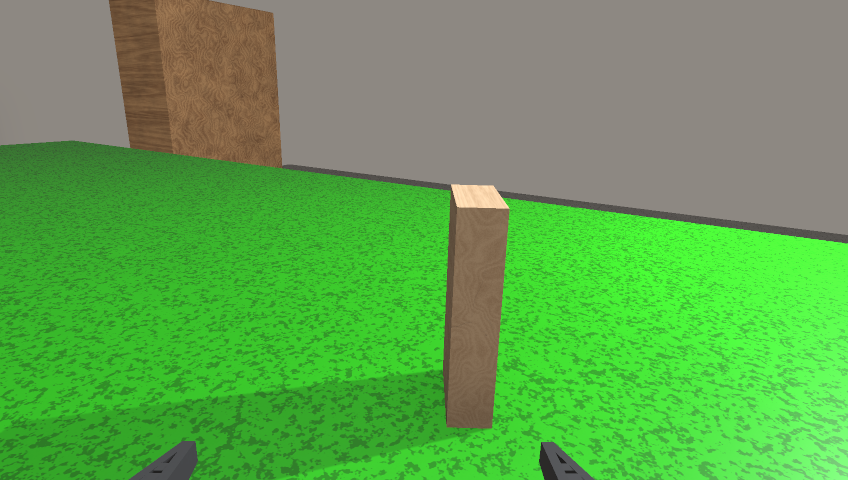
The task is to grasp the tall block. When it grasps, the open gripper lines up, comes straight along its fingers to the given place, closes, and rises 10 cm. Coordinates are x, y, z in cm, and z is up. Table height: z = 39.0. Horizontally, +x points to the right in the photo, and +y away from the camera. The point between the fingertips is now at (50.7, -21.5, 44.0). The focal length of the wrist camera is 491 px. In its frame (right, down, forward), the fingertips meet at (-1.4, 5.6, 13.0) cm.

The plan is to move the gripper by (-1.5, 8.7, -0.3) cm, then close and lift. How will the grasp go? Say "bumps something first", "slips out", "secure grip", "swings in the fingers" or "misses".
bumps something first

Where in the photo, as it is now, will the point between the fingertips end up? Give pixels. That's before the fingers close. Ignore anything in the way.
(357, 314)

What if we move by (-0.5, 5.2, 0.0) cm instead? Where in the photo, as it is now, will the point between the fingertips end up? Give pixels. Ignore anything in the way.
(371, 351)

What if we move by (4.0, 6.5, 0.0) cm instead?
(490, 337)
